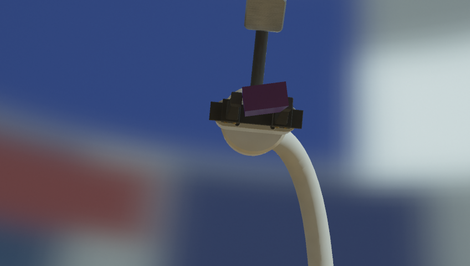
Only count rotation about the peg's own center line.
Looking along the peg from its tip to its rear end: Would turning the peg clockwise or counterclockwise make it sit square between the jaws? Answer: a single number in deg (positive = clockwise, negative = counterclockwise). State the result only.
12.7

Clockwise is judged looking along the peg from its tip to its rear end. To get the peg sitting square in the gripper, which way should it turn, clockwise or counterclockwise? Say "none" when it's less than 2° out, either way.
Clockwise

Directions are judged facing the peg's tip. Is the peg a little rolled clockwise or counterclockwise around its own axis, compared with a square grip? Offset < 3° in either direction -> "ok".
Counterclockwise

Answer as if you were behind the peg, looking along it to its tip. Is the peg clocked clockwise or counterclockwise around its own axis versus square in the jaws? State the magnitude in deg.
Clockwise, 12.7°

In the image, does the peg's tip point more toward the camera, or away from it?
Toward
